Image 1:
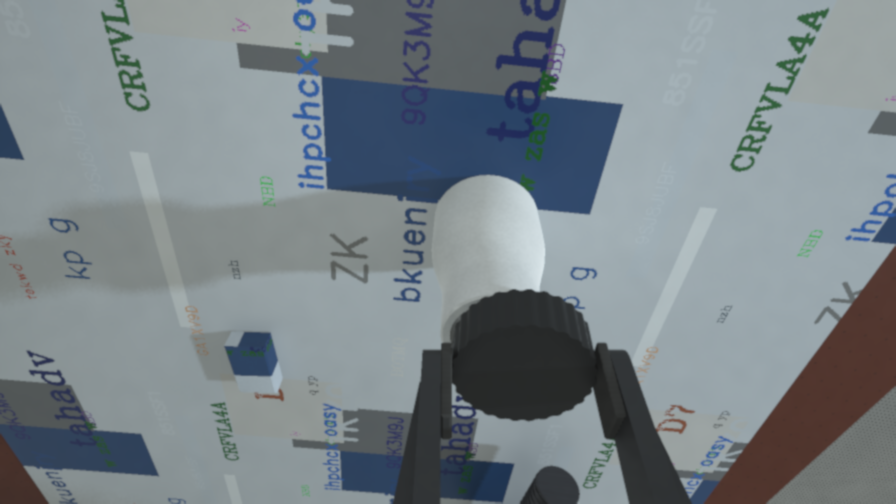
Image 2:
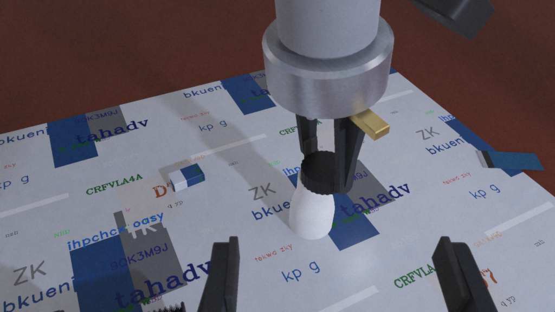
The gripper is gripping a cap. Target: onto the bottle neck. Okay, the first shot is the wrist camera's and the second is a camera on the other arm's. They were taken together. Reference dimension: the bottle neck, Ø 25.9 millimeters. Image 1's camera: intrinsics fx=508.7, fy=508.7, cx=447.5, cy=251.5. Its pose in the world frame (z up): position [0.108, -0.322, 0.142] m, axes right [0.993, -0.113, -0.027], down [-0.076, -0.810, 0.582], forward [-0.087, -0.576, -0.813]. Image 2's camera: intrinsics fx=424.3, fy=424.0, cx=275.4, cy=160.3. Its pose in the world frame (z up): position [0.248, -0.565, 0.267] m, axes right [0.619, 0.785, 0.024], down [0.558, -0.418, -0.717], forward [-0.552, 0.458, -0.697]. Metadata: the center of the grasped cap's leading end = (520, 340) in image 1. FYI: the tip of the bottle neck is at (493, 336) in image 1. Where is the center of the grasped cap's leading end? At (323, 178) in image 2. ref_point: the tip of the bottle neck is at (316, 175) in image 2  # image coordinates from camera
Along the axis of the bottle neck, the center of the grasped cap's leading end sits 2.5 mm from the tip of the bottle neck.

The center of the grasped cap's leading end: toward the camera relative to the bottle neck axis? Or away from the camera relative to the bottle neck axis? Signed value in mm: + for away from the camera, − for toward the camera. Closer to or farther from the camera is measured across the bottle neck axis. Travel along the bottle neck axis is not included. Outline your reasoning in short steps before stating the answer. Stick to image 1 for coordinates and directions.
Image 1: leading end at (520, 340), bottle neck at (493, 336)
Image 2: leading end at (323, 178), bottle neck at (316, 175)
Let g be the gap along the axis, d the offset away from image 1's camera, and s the offset to the right in image 1
s ≈ 6.5 mm
In image 1 it looks 1.2 mm out along the axis: 0.71 g + 0.71 d - 0.03 s = 1.2
In image 2 it looks -1.0 mm out along the axis: 0.7 g - 0.54 d - 0.47 s = -1.0
Solving: g = 2.5 mm, d = -0.5 mm
Final answer: -0.5
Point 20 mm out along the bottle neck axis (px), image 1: (497, 403)
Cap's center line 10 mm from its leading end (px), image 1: (522, 373)
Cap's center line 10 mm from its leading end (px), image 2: (324, 167)
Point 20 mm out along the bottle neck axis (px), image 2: (319, 154)
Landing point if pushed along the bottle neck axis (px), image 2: (323, 180)
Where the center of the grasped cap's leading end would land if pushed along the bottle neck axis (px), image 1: (519, 332)
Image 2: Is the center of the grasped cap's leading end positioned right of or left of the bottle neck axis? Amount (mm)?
Right, 5.3 mm
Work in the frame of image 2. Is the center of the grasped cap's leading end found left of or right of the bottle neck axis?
Right
